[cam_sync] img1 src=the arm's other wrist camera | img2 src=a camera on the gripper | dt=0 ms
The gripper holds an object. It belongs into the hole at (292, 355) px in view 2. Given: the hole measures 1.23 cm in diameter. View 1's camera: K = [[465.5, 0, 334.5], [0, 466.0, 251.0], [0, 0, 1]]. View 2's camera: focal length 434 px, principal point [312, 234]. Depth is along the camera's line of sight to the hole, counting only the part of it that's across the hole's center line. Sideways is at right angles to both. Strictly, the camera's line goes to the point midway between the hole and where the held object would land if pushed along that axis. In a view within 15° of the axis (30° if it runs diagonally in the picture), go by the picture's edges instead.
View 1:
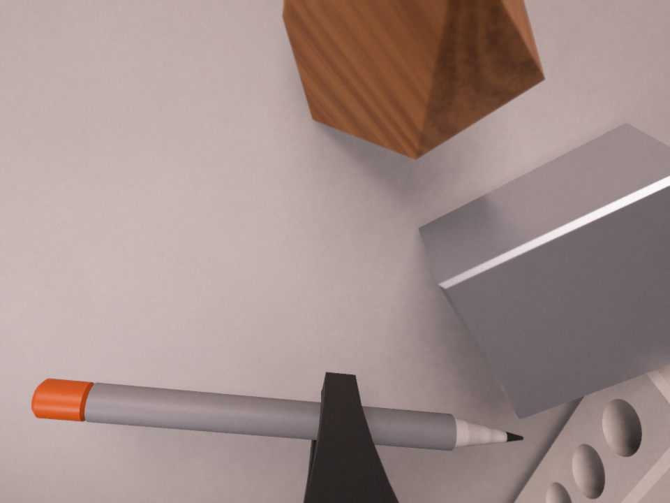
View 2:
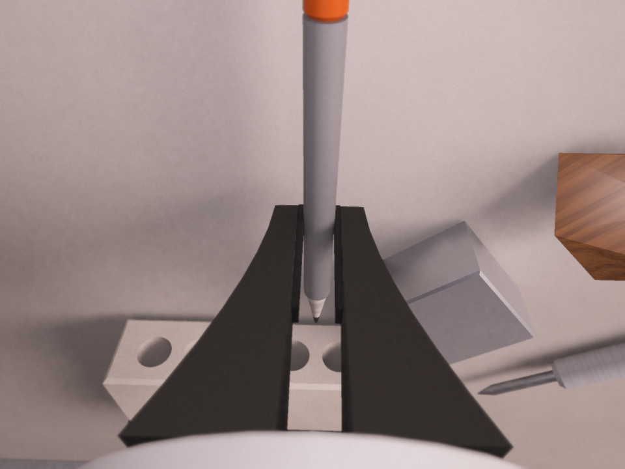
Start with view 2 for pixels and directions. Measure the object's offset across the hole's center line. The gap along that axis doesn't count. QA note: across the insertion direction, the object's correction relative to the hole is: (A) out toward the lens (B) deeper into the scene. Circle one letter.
A
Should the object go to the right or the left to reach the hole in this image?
The left
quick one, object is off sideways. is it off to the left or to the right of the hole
to the right
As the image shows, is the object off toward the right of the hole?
Yes
